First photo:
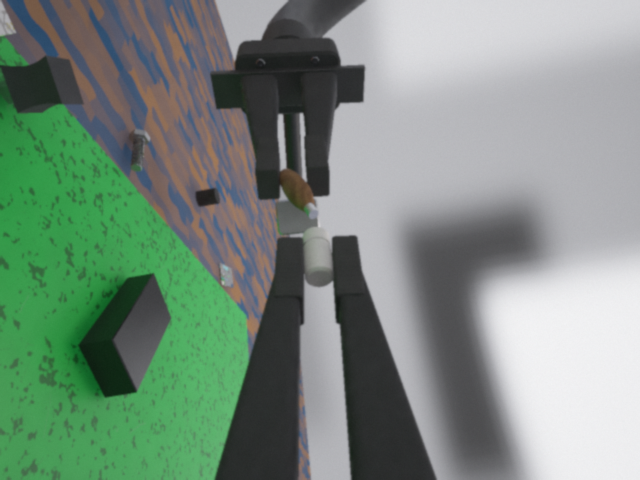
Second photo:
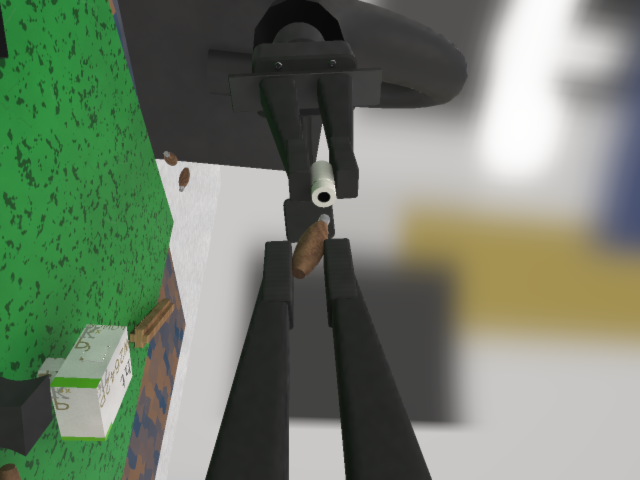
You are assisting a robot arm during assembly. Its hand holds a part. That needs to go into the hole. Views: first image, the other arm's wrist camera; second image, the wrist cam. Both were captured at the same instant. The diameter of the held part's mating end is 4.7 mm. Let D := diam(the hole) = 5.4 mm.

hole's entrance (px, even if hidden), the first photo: (315, 237)
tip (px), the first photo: (313, 214)
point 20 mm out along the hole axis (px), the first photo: (313, 208)
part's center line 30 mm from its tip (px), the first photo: (288, 178)
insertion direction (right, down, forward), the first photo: [0.07, 0.64, -0.76]
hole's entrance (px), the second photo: (324, 197)
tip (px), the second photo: (325, 218)
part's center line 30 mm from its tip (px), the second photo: (302, 264)
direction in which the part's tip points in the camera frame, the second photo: [0.29, -0.62, 0.72]
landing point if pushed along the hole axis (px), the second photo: (323, 205)
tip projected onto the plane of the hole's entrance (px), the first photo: (315, 229)
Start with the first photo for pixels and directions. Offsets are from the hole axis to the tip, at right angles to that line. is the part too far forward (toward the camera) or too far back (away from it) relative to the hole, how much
too far forward, 4.2 mm
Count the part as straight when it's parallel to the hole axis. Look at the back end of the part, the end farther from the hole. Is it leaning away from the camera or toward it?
Toward it
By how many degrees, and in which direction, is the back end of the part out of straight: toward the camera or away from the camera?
2°, toward the camera
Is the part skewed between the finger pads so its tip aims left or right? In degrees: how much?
right, 20 degrees
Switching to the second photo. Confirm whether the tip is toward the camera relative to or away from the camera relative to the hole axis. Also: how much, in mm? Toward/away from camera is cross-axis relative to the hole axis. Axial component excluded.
away, 4.2 mm
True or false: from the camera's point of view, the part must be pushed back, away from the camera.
False
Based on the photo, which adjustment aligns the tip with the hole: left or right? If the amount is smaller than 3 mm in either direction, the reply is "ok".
ok
